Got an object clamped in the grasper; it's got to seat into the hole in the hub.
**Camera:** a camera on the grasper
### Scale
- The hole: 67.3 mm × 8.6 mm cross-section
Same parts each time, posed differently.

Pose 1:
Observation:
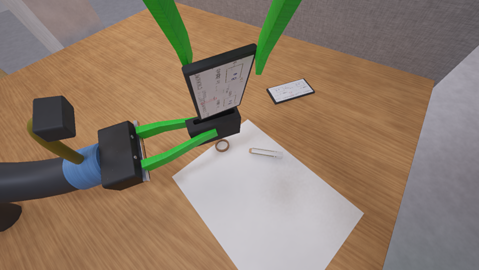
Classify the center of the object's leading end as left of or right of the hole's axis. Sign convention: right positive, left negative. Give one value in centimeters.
+0.93
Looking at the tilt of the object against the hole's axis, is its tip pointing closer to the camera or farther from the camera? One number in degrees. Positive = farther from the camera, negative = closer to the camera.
+11
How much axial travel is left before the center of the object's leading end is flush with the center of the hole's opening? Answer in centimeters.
Can't tell exactly at this size: probably 0.00 to 1.70 cm. A closer look would settle it.

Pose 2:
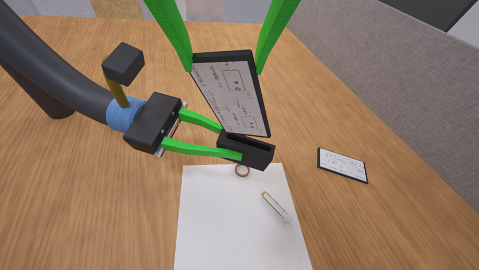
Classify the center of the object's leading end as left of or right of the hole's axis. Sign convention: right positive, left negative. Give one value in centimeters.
-0.60
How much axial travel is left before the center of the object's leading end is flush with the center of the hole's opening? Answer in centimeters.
Can't tell exactly at this size: probably 0.00 to 1.80 cm. A closer look would settle it.

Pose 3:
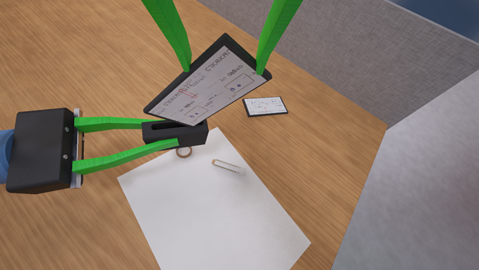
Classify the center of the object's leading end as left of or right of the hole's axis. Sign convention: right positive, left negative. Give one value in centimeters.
-0.83
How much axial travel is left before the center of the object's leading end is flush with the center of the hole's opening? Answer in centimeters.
Can't tell exactly at this size: probably 0.00 to 2.50 cm. A closer look would settle it.

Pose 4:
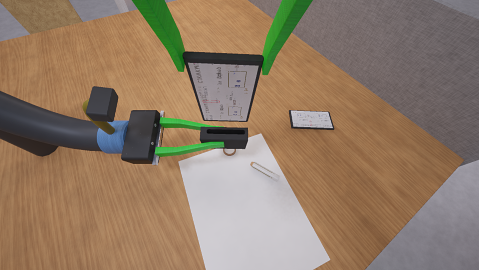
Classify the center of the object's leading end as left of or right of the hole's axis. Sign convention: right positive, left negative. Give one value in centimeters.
0.00
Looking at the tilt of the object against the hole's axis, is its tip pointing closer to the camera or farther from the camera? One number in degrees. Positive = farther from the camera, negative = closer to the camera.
0
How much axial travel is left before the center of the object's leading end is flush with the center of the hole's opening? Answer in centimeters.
Can't tell exactly at this size: probably 2.50 to 5.70 cm. A closer look would settle it.
